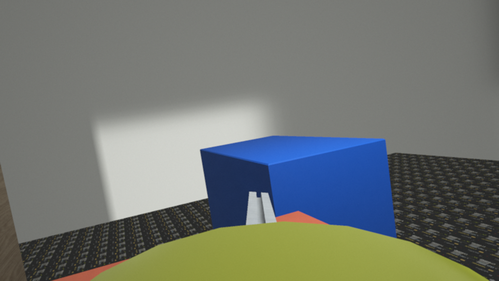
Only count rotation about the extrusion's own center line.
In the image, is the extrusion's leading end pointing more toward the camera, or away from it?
away

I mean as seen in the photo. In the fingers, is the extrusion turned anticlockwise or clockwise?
clockwise
